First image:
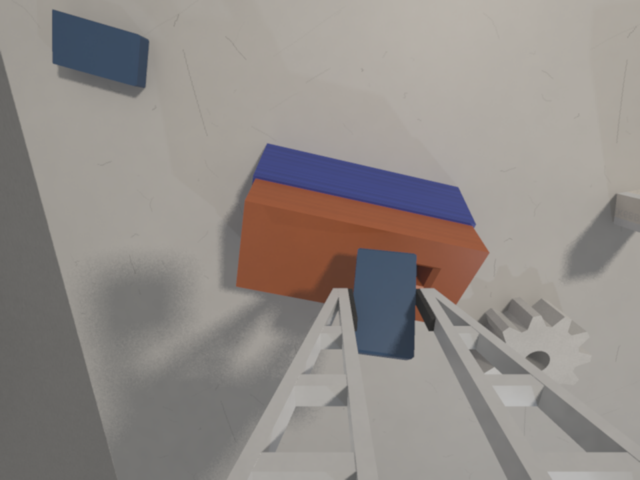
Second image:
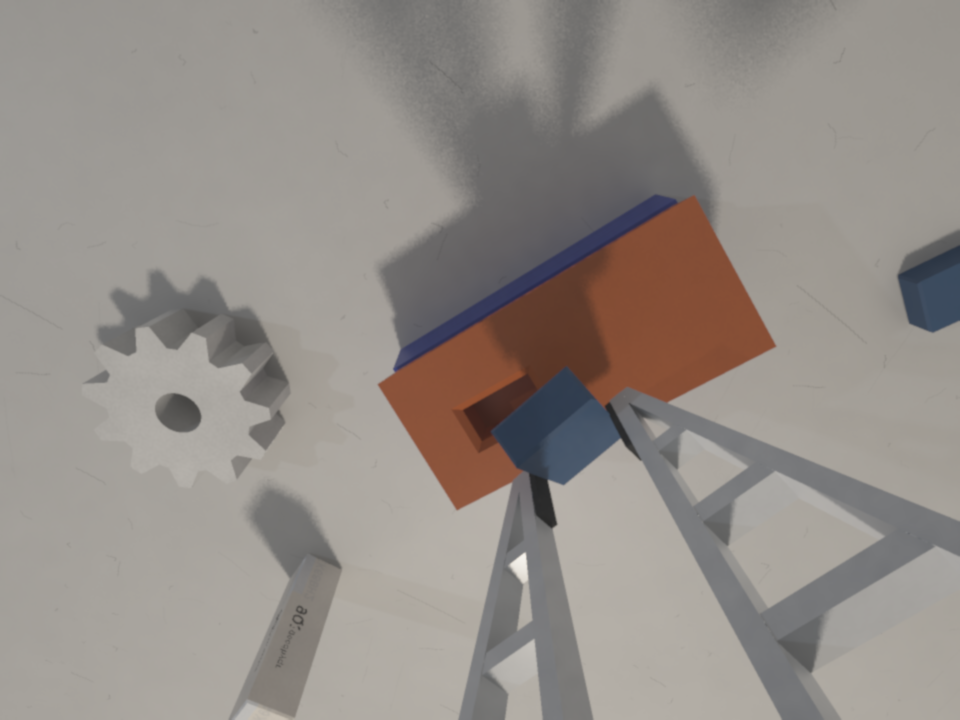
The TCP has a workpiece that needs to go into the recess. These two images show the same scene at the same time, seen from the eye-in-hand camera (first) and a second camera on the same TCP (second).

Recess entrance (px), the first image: (404, 276)
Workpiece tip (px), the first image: (385, 254)
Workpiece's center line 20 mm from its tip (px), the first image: (381, 313)
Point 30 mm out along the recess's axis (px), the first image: (420, 337)
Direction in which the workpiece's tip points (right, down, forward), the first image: [0.13, -0.92, 0.37]
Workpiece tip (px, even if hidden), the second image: (583, 445)
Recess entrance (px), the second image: (503, 410)
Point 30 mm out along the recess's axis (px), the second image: (491, 450)
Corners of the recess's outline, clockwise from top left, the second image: (461, 412), (527, 375), (547, 408), (480, 443)
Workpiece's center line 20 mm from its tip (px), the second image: (560, 429)
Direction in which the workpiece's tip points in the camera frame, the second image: [0.42, 0.31, 0.85]
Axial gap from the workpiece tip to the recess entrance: 9.9 mm
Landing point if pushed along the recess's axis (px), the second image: (580, 432)
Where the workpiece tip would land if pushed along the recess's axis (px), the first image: (382, 238)
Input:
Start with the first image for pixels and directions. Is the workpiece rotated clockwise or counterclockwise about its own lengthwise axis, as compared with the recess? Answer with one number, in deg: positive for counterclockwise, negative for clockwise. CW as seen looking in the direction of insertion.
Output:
13
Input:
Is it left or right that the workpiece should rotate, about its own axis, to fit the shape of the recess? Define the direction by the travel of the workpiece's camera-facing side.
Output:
Right
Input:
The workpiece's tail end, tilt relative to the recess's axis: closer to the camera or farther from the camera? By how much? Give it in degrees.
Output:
31° farther
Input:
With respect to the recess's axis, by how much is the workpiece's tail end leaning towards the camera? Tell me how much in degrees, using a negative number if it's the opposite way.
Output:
-31
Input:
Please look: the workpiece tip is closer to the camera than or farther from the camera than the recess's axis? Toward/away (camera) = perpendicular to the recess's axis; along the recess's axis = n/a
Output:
Closer
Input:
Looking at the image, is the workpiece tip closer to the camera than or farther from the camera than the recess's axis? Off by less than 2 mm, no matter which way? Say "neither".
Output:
Closer
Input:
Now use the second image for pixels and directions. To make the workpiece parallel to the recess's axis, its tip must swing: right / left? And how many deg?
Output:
18° left
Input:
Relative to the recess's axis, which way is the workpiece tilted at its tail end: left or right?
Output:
Left
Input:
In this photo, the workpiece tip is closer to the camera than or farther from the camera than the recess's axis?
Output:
Farther
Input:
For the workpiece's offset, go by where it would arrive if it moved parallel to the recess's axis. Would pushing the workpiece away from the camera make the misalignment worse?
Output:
Yes
